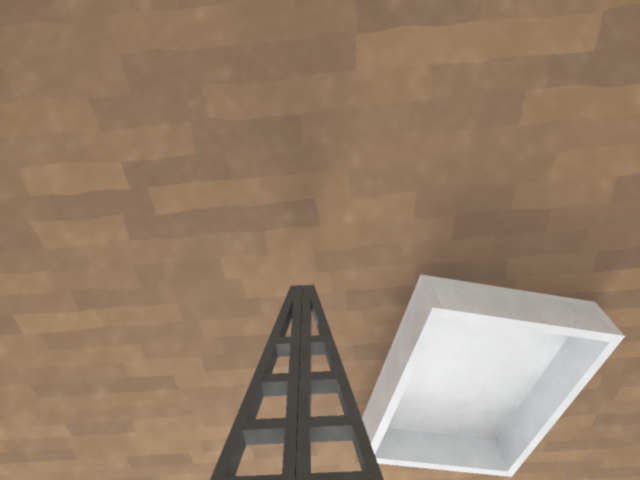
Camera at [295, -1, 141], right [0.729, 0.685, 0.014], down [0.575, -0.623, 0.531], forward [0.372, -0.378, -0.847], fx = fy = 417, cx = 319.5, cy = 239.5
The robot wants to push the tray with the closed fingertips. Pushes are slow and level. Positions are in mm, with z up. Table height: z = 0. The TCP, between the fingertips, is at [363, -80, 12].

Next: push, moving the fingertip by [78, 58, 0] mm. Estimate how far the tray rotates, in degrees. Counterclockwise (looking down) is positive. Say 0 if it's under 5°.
-35
